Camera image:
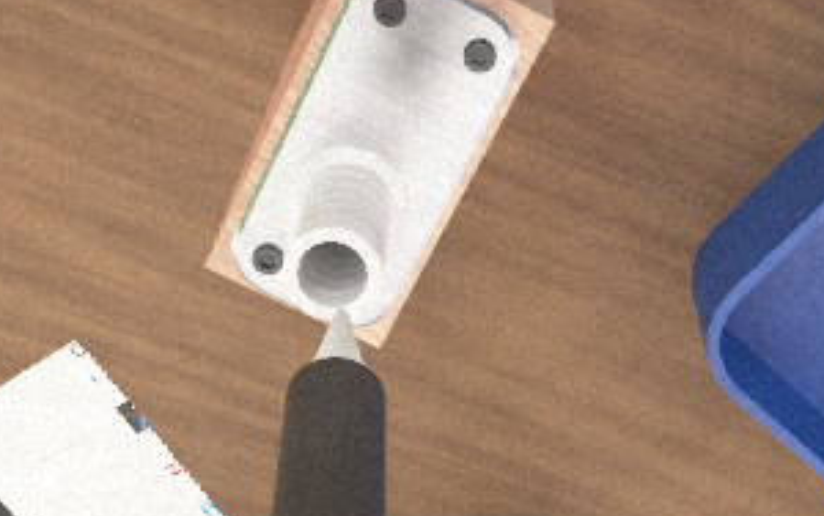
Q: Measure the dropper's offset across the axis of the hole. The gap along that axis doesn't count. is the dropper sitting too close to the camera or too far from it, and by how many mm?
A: too far from the camera, 2.2 mm
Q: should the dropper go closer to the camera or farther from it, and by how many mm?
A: closer to the camera, 2.2 mm
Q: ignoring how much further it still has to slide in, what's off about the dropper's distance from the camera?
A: it's too far
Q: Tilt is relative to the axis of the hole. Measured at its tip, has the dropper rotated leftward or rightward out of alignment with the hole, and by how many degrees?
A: Leftward, 3°
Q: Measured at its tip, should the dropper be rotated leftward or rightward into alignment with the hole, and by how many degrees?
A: Rightward, 3°
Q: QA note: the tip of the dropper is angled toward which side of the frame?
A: Left
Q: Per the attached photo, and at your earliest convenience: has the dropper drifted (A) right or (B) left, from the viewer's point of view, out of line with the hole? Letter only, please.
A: A
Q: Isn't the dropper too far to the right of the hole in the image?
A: Yes
